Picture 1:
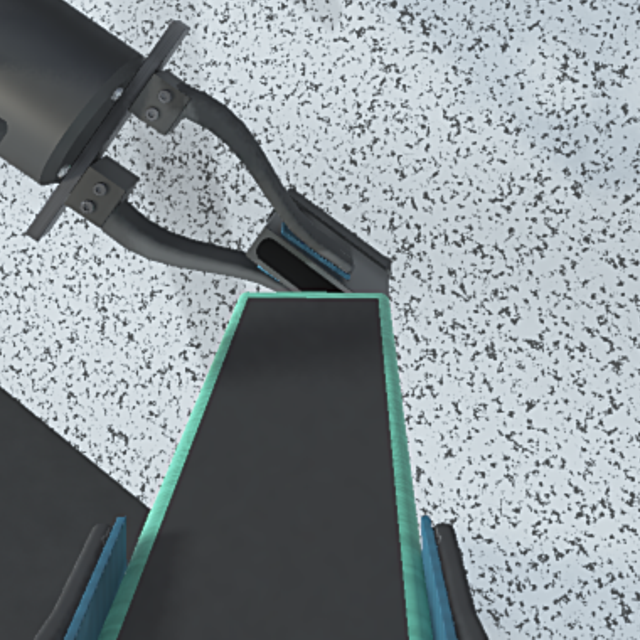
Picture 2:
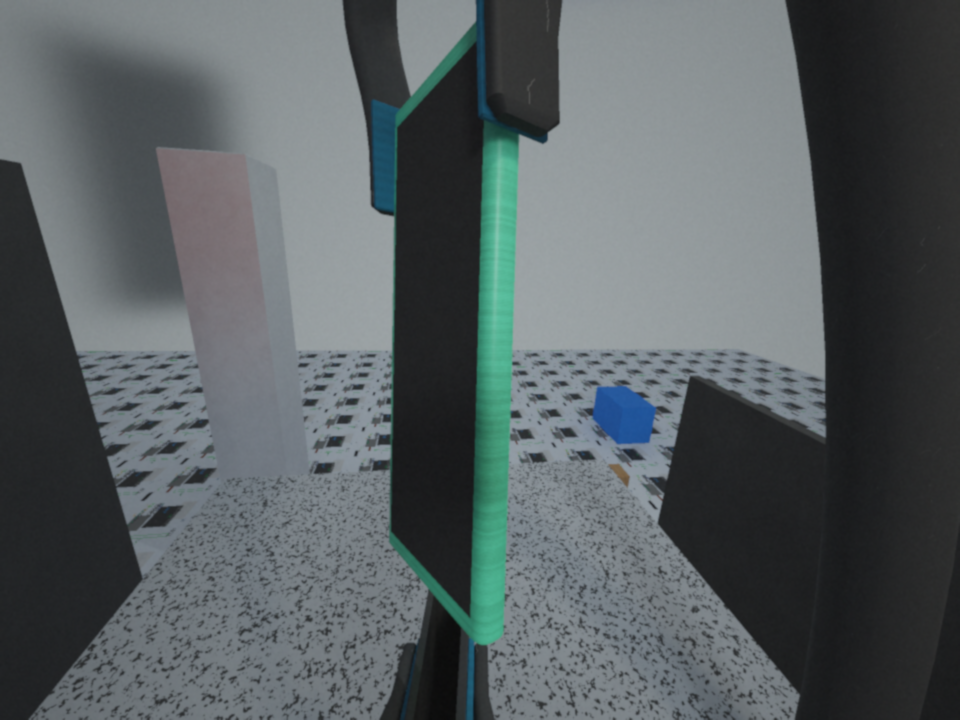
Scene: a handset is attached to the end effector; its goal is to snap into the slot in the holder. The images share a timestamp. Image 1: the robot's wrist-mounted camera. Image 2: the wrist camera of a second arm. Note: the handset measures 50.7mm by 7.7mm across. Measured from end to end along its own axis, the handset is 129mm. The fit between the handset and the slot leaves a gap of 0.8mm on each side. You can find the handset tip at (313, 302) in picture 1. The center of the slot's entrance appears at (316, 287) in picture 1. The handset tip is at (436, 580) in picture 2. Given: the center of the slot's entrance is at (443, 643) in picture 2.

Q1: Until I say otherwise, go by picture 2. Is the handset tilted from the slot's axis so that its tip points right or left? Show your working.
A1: Tip at (436, 580)
50 mm back along its center line: (440, 392)
If it were straight, that would be at (433, 395)
The difference has a component of 7.2 px right
At about 3.99 px/mm, that's 7.2 / 3.99 = 1.8 mm
Its back end leans asin(1.8 / 50) = 2° that way, so its tip points left
Answer: left
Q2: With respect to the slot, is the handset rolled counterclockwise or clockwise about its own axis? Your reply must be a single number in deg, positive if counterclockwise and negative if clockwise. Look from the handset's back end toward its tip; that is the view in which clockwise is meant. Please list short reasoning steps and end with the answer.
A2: Across its tip, its midline runs from (426, 584) to (445, 576)
Matched to the slot, that would run from (425, 580) to (447, 580)
So it's rolled about 36° counterclockwise
Answer: +36
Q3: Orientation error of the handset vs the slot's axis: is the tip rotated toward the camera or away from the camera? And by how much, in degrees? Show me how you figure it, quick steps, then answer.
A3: Tip at (436, 580)
50 mm back along its center line: (440, 392)
If it were straight, that would be at (433, 395)
The difference has a component of 3.1 px away from the camera
At about 0.86 px/mm, that's 3.1 / 0.86 = 3.6 mm
Its back end leans asin(3.6 / 50) = 4° that way, so its tip points toward the camera
Answer: toward, 4°
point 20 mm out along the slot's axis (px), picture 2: (442, 575)
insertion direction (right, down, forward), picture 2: [0.00, 0.99, 0.13]
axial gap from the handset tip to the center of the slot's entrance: 18.4 mm
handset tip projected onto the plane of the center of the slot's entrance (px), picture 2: (437, 642)
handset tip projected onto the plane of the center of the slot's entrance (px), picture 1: (319, 283)
